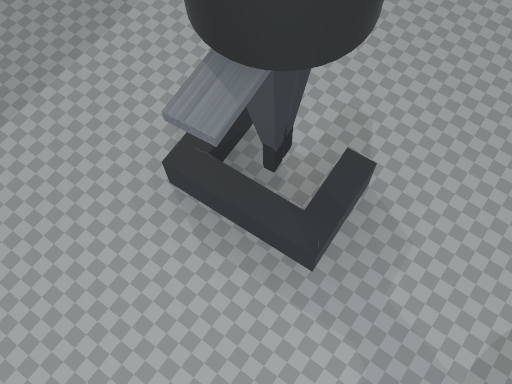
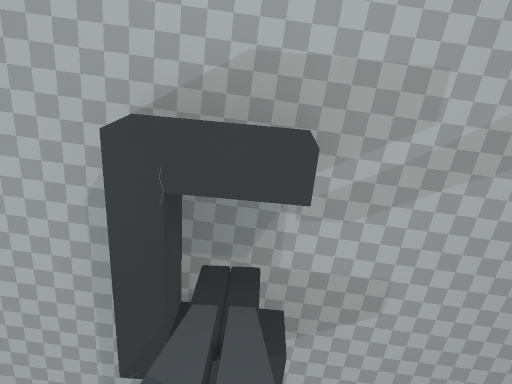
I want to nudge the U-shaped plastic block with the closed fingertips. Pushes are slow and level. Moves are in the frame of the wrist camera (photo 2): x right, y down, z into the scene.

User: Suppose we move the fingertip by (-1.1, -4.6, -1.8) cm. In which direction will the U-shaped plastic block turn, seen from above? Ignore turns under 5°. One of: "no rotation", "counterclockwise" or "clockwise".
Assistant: counterclockwise
